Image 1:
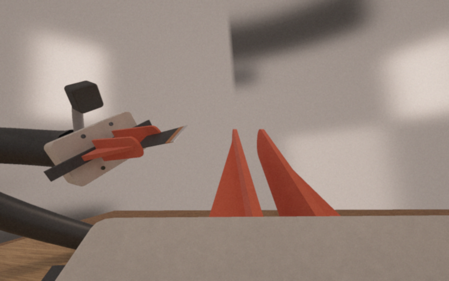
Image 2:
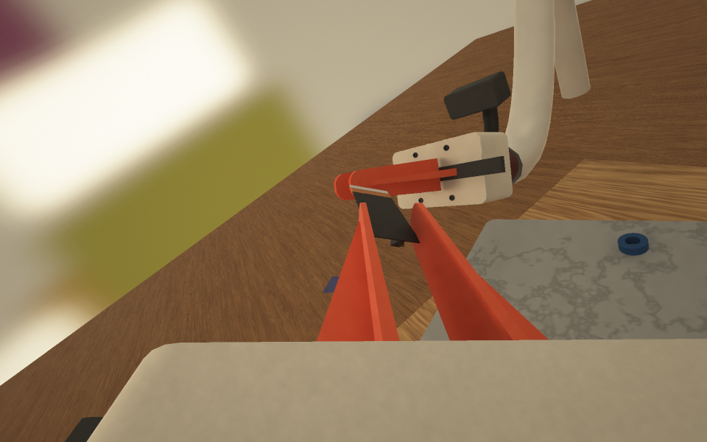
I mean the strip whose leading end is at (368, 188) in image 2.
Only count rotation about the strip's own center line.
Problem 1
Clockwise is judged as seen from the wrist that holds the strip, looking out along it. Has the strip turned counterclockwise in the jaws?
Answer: No
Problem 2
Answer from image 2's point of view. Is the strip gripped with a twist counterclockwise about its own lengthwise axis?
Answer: No
